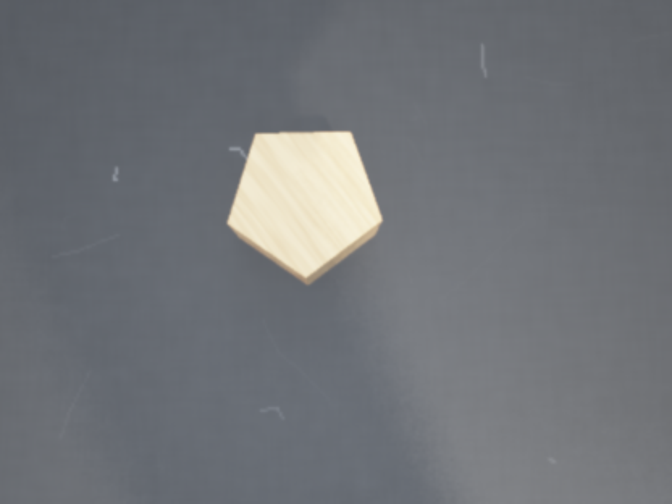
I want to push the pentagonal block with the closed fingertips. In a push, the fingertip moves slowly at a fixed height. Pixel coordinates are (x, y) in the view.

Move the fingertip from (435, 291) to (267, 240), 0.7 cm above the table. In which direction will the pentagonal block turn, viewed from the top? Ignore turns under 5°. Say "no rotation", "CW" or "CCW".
CW
